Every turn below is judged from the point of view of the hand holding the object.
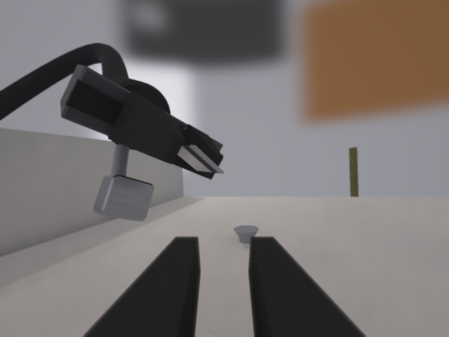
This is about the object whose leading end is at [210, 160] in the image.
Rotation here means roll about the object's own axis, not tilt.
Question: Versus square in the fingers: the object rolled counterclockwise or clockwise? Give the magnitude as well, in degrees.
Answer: 15° counterclockwise
